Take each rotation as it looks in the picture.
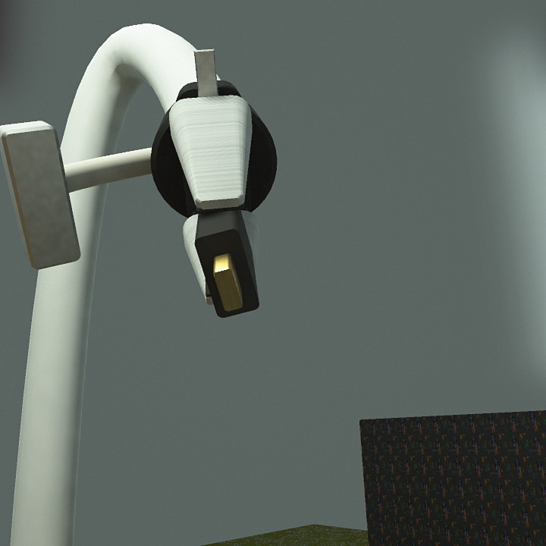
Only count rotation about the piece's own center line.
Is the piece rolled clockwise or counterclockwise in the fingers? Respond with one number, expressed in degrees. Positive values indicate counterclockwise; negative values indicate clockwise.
10.5

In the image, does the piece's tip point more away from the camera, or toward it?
Toward

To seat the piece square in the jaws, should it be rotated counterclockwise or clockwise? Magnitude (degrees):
10.5° clockwise
